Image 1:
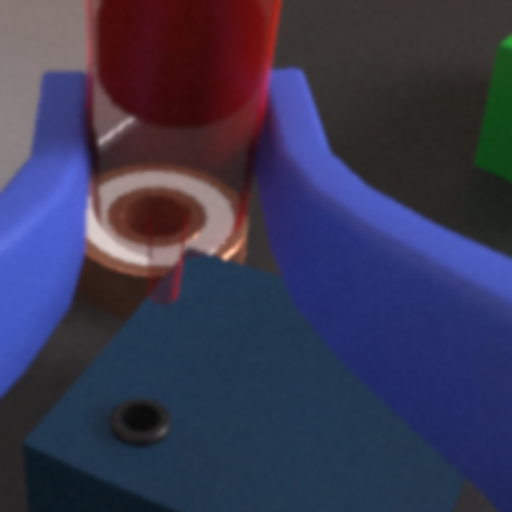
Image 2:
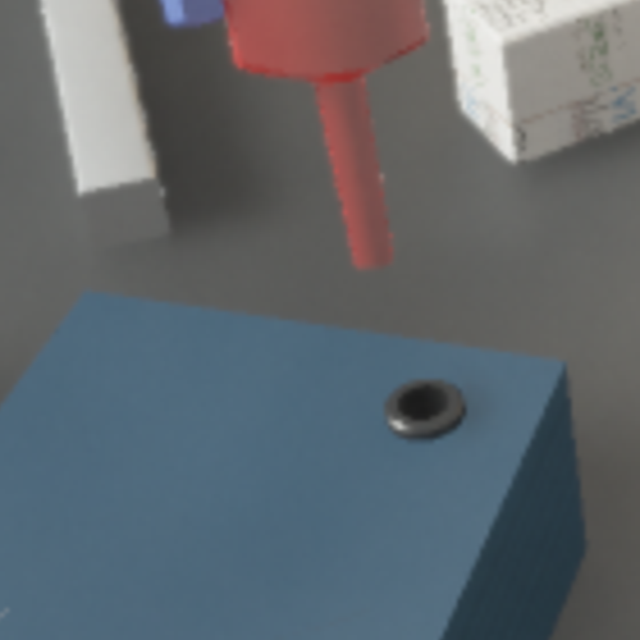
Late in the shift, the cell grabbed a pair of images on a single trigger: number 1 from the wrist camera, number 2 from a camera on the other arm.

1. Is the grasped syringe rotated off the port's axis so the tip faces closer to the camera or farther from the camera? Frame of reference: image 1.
Farther
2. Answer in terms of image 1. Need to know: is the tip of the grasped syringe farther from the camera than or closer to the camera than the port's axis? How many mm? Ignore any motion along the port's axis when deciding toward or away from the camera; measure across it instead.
2.6 mm farther
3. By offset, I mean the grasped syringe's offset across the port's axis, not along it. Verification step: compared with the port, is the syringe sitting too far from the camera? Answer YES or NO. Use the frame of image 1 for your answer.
YES
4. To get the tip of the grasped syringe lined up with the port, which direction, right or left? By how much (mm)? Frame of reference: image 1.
2.2 mm left
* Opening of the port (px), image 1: (140, 417)
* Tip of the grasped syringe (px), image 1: (162, 292)
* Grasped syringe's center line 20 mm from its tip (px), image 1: (169, 204)
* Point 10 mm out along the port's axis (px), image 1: (142, 370)
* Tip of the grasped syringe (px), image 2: (374, 260)
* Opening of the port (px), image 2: (423, 402)
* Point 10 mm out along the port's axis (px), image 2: (411, 332)
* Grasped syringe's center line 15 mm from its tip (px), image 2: (346, 116)
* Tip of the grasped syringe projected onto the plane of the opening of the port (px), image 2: (405, 422)
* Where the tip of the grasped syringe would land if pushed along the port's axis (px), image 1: (157, 404)
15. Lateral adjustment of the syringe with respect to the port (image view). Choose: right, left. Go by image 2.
Right
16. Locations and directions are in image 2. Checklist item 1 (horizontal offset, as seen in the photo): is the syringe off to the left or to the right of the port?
Left
